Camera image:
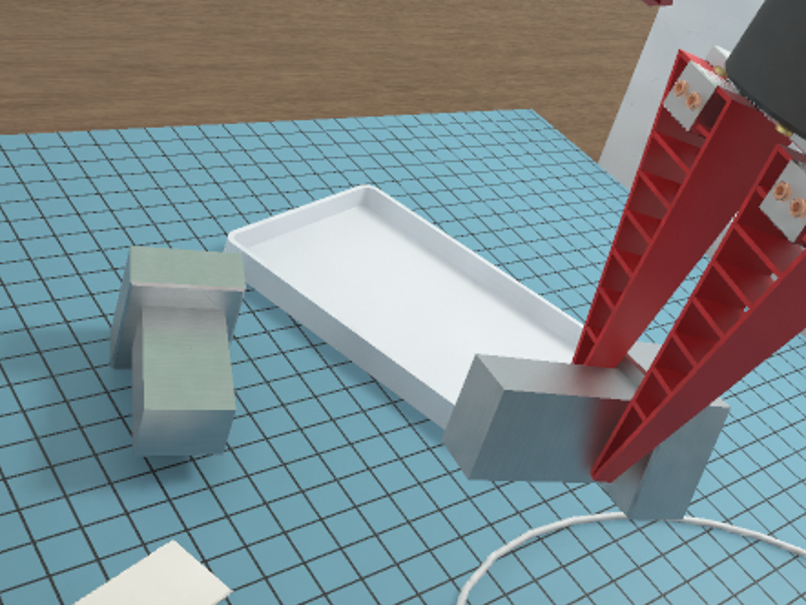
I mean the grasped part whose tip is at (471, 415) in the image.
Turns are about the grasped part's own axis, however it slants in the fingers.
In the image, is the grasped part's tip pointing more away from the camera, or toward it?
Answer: toward

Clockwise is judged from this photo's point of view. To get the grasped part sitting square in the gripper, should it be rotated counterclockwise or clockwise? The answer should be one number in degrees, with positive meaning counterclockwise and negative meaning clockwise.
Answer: -11.0

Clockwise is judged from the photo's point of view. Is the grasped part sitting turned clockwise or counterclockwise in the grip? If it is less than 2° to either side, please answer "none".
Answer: counterclockwise

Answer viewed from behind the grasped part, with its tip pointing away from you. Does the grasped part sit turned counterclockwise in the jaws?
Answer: no

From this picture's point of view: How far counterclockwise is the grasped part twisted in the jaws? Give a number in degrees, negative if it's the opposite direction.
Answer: 11.0
